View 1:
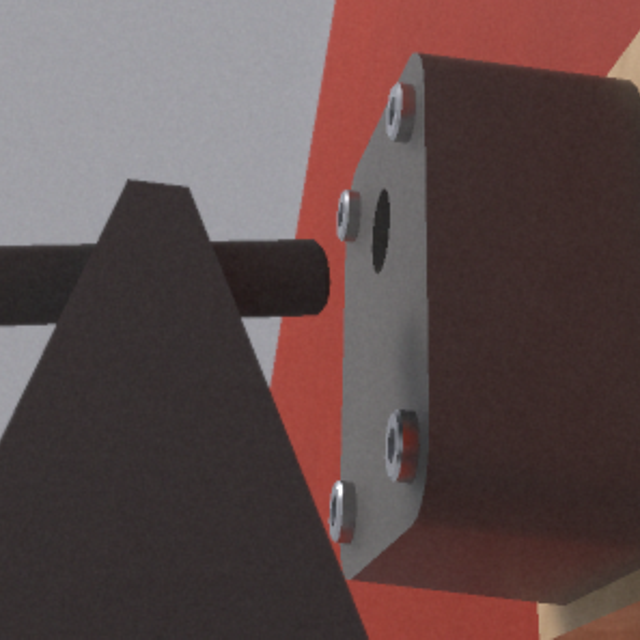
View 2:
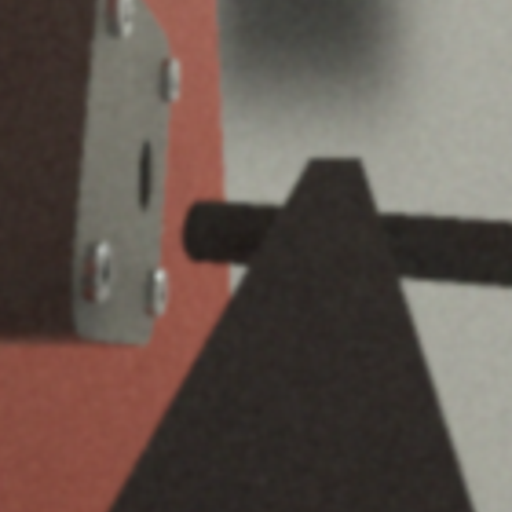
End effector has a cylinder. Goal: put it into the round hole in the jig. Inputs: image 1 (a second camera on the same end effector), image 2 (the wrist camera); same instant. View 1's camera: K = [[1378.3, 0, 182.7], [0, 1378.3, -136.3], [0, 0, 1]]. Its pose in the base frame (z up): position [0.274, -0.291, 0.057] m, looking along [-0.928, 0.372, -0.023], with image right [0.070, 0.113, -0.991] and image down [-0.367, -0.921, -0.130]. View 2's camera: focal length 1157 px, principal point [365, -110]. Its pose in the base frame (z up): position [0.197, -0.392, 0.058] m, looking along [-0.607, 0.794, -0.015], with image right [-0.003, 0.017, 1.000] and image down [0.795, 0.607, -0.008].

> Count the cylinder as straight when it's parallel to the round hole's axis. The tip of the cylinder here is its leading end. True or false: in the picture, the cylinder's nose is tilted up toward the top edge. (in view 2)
True

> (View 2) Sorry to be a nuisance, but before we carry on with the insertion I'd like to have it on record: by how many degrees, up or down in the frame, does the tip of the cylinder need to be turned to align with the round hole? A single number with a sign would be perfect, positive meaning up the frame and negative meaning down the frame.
-3.9°

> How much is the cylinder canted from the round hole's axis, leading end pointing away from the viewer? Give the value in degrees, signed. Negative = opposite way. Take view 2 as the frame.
11.3

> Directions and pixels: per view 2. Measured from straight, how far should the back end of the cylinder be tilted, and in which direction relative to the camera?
11.3°, away from the camera

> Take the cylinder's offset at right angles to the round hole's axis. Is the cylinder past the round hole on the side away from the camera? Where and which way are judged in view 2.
No

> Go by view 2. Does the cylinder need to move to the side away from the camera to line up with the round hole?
Yes
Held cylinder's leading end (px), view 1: [321, 276]
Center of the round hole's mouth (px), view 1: [380, 231]
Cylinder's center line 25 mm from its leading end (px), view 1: [27, 285]
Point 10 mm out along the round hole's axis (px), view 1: [273, 217]
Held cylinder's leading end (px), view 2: [190, 229]
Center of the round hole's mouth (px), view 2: [145, 175]
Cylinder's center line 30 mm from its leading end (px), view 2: [484, 252]
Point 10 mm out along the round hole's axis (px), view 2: [236, 175]
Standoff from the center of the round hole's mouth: 6.5 mm
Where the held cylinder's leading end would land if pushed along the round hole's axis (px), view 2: [126, 230]
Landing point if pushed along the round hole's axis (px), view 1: [396, 286]

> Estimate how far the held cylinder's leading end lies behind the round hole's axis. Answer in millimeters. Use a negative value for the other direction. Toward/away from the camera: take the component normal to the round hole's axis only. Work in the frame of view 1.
-8.9
